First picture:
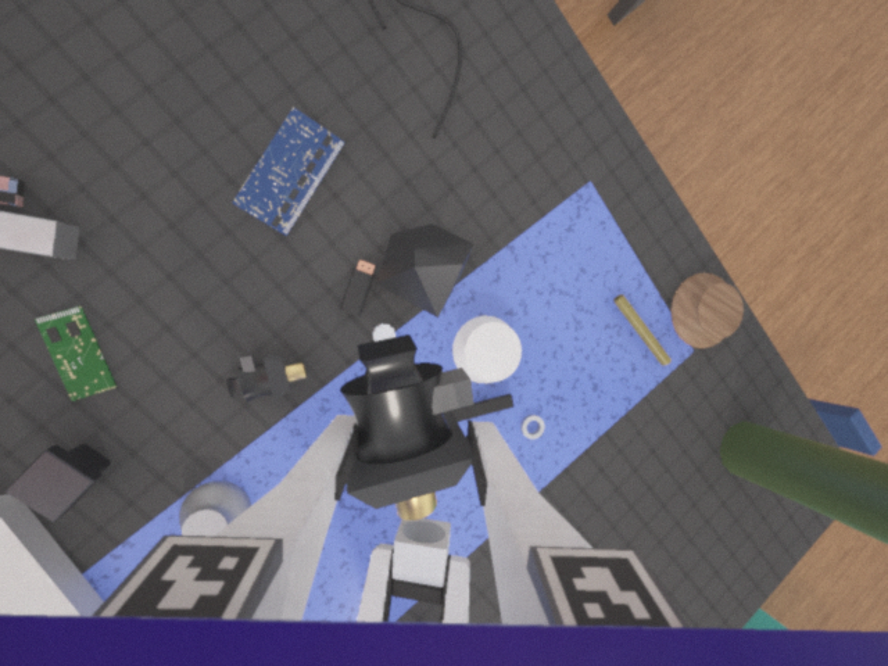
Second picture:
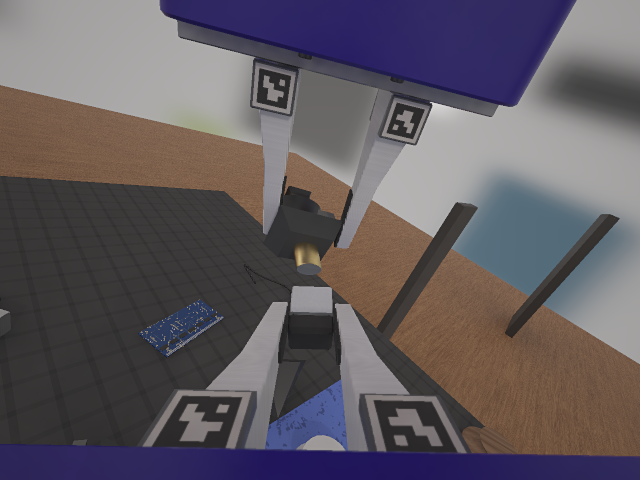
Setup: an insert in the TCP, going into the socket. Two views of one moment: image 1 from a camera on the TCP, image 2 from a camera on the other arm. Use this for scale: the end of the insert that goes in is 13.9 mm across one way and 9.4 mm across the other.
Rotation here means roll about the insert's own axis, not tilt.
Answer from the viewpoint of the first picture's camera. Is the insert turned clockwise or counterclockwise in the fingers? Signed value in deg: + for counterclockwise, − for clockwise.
13
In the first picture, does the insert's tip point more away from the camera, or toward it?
Away
